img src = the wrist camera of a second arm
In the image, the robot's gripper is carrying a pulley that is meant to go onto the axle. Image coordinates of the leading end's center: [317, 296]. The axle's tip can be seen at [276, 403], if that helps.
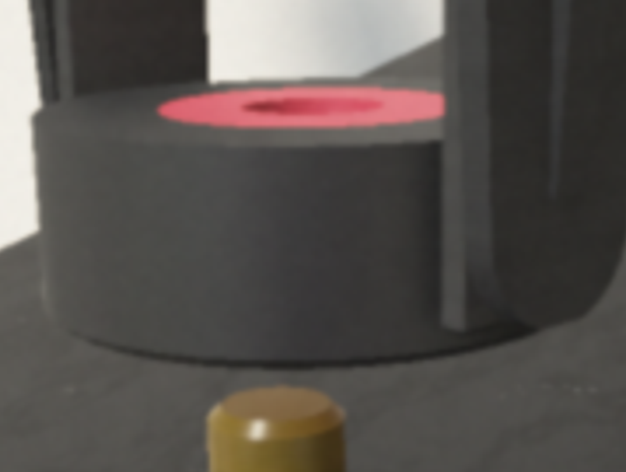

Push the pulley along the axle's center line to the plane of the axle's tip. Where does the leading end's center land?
[319, 390]

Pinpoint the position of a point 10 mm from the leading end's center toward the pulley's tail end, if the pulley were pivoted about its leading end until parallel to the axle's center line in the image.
[314, 157]

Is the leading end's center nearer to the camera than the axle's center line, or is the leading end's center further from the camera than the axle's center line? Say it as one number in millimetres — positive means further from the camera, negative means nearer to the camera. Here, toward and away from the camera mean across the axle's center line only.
2.8

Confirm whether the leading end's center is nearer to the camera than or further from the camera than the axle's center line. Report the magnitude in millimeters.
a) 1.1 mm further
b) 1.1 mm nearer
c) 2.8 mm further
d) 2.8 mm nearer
c

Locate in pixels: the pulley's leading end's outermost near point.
[323, 373]

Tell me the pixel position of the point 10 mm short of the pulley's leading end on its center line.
[313, 157]

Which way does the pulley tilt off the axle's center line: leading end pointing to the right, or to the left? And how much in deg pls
0°

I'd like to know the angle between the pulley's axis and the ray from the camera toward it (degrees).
76°

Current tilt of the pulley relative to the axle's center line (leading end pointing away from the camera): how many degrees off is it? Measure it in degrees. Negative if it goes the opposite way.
0
